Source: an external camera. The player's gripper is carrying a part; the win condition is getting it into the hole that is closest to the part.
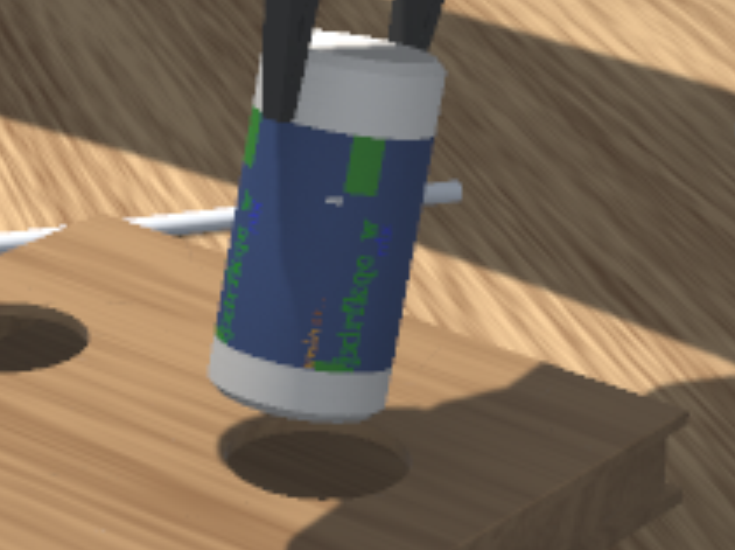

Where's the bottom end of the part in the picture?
(294, 398)
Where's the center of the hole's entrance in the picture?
(317, 457)
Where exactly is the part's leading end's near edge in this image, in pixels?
(295, 419)
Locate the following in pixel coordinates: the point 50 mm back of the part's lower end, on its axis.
(341, 133)
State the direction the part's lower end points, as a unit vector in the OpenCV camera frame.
[-0.14, 0.97, 0.21]
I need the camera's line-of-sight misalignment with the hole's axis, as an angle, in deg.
63 degrees
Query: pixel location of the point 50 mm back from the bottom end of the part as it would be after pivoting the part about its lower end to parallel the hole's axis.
(301, 143)
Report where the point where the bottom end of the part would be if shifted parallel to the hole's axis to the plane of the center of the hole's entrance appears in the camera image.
(293, 446)
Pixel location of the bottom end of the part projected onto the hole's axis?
(318, 408)
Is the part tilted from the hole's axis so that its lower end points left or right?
Left
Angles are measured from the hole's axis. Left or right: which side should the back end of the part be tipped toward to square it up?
Left
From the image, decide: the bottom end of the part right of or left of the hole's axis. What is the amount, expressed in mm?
Left, 4.5 mm
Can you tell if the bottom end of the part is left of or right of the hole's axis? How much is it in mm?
Left, 4.5 mm
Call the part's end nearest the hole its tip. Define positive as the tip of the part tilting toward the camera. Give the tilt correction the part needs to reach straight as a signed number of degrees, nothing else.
-11
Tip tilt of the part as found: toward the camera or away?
As found, the tip is tilted 11° toward the camera.
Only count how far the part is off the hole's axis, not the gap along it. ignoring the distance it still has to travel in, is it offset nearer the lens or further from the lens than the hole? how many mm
further from the lens, 3.9 mm
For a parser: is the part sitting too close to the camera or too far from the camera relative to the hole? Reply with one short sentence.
It is too far from the camera.
